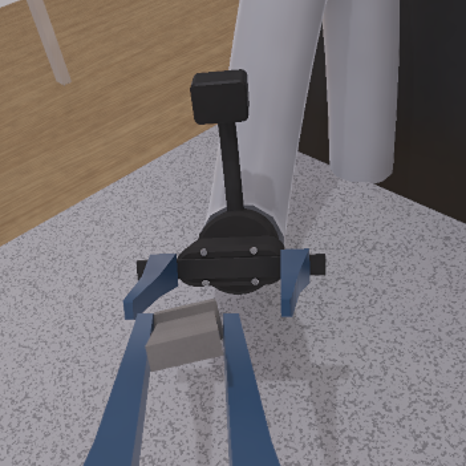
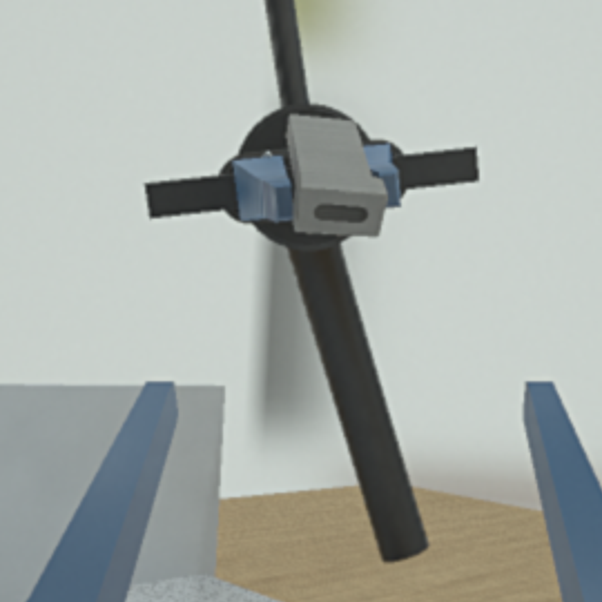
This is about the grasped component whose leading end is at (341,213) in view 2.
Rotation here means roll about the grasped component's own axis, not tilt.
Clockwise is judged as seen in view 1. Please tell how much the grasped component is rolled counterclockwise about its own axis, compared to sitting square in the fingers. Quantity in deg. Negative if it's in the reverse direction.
13
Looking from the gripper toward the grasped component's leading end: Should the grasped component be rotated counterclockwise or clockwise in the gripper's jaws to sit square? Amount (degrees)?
Clockwise, 13°
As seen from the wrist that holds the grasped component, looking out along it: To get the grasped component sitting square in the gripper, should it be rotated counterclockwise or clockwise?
Clockwise
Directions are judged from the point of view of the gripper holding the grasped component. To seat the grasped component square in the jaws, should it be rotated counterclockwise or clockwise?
Clockwise
